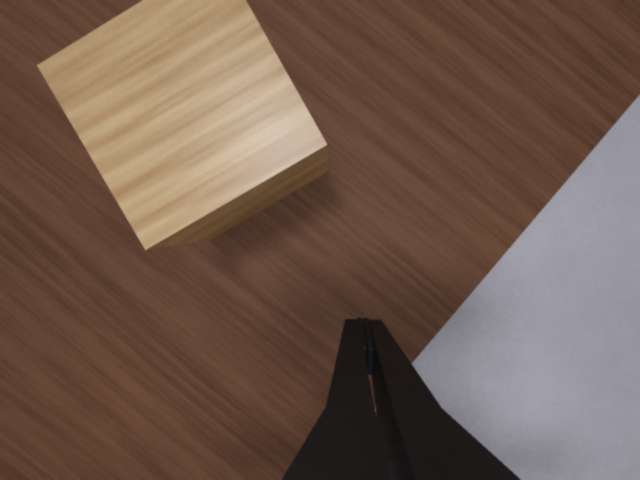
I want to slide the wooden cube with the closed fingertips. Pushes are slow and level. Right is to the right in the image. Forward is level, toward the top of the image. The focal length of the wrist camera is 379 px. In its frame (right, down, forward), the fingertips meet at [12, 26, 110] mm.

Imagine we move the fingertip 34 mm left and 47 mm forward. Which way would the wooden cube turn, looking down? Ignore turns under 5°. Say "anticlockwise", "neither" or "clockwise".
neither
